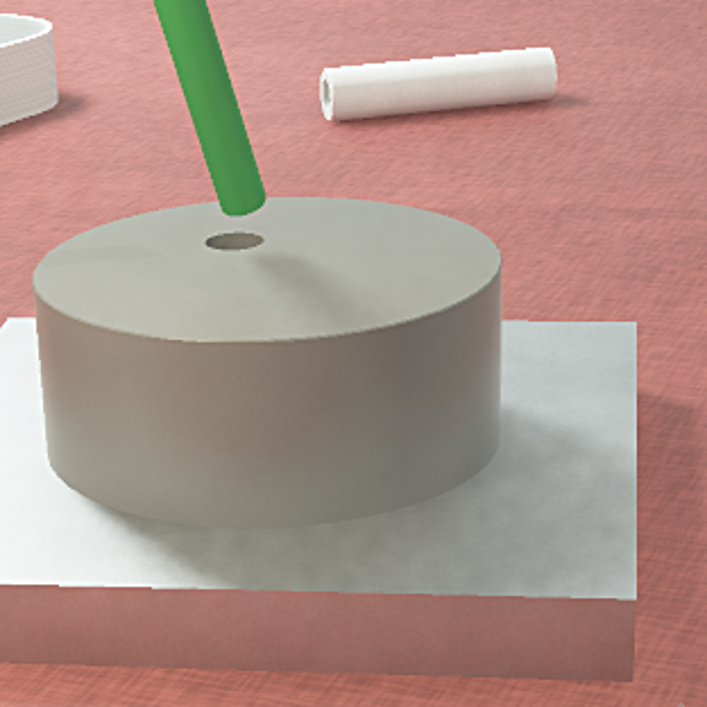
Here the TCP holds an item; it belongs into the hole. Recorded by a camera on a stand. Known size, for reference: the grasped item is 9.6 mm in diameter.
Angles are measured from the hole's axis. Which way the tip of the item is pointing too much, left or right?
It points too much to the right.
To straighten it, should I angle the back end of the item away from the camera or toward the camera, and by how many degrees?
Away from the camera, 17 degrees
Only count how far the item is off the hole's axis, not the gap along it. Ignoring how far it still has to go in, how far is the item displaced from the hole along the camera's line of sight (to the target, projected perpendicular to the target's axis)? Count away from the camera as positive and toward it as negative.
-3.6 mm
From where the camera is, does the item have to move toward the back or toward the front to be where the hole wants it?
back
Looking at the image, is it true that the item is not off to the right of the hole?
No
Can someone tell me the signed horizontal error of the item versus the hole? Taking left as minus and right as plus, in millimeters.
+2.3 mm
